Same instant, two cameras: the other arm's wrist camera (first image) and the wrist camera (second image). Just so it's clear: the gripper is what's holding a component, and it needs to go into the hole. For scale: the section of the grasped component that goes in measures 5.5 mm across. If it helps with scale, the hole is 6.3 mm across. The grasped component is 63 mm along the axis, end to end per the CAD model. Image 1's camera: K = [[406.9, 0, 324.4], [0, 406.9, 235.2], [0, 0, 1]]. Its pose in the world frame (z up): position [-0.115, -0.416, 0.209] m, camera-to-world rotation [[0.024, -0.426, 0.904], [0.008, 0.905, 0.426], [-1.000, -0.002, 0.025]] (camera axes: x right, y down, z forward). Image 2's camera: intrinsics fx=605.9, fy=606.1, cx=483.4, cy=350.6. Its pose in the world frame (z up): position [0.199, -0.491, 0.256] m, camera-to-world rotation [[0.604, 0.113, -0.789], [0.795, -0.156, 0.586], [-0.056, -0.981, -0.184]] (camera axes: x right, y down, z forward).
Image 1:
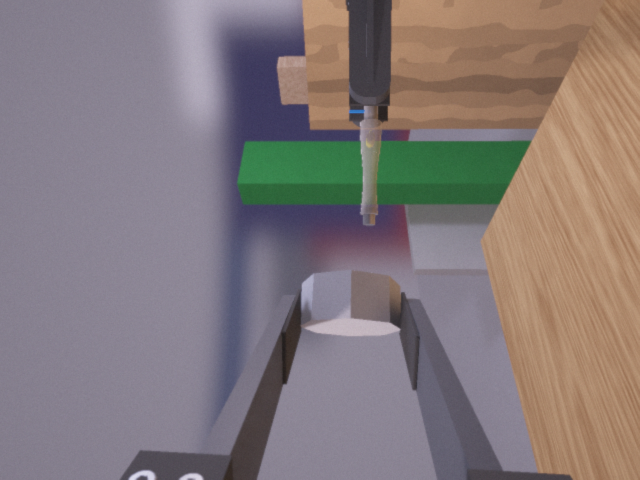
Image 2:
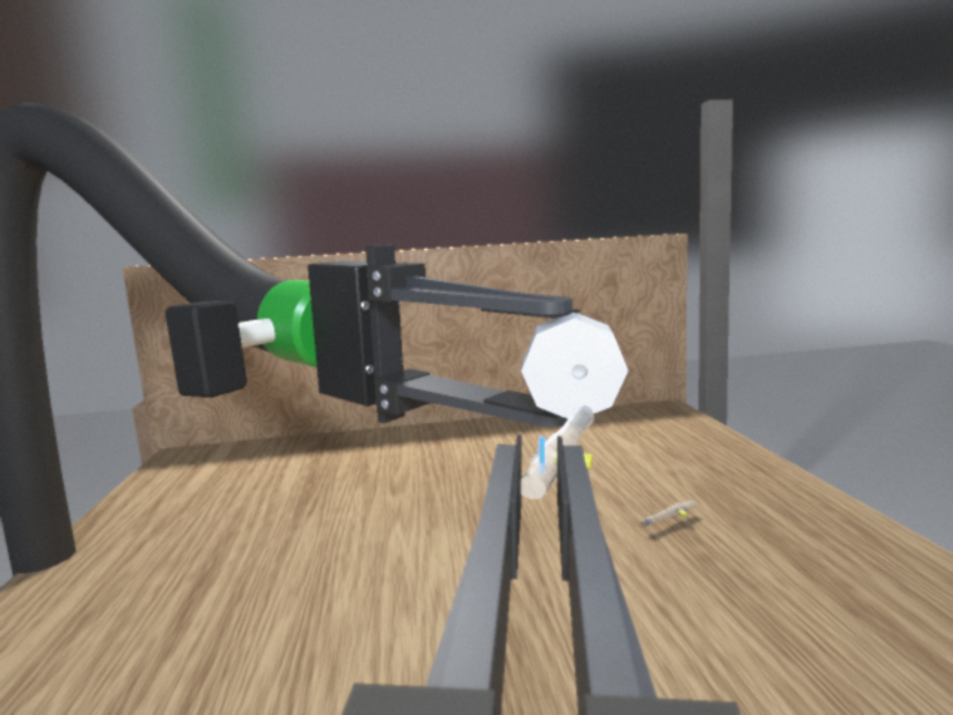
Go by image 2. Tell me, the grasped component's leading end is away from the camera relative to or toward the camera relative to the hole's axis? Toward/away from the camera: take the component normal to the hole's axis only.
away

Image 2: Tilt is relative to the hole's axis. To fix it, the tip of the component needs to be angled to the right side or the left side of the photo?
It needs to be angled to the left side.

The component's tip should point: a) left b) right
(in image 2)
a
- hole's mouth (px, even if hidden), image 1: [352, 285]
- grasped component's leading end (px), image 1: [369, 224]
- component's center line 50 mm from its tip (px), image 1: [371, 118]
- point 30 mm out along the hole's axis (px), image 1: [353, 222]
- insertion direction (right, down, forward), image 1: [-0.04, 0.92, -0.38]
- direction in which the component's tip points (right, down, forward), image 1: [-0.03, 0.99, -0.10]
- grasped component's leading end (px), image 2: [585, 412]
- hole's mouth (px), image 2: [579, 372]
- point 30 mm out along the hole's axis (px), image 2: [585, 394]
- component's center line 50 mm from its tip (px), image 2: [545, 468]
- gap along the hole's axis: 29.0 mm
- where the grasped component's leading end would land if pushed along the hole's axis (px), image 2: [580, 389]
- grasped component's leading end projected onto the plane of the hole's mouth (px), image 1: [368, 286]

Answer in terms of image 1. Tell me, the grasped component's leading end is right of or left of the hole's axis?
right
